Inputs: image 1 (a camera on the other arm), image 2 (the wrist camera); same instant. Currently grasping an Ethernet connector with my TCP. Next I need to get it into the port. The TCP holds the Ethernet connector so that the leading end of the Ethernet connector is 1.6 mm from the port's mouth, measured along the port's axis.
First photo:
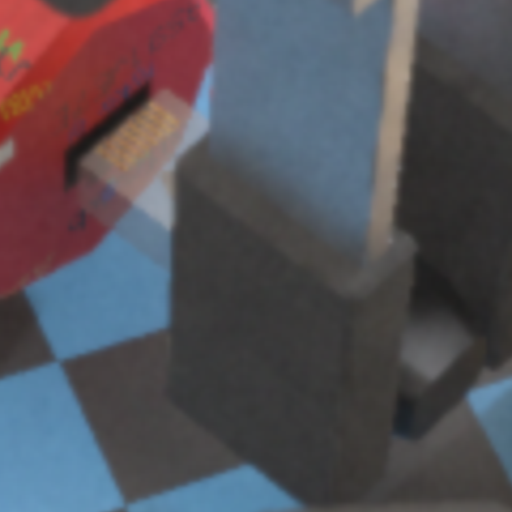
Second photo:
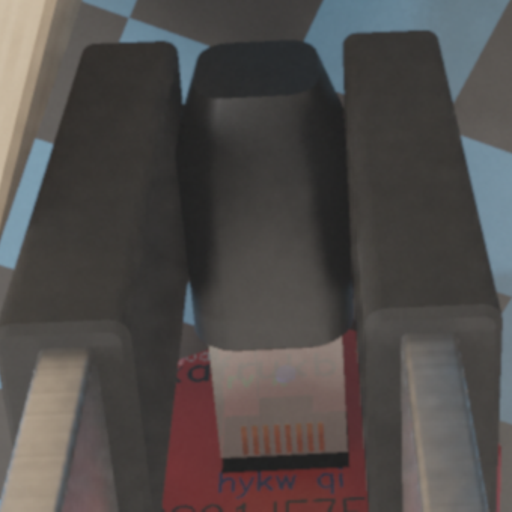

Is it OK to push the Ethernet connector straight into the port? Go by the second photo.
Yes. It's lined up and straight, so push it straight in.
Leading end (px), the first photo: (120, 145)
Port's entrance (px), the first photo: (107, 136)
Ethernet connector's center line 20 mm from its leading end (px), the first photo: (284, 267)
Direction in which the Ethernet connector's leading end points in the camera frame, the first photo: [-0.73, -0.55, 0.41]
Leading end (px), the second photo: (284, 428)
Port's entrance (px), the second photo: (285, 441)
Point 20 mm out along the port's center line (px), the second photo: (273, 272)
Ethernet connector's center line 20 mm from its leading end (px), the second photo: (271, 258)
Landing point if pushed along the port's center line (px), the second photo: (285, 441)
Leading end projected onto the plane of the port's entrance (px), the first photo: (107, 136)

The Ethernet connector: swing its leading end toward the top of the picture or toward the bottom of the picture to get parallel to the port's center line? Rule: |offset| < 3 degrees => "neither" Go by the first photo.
neither
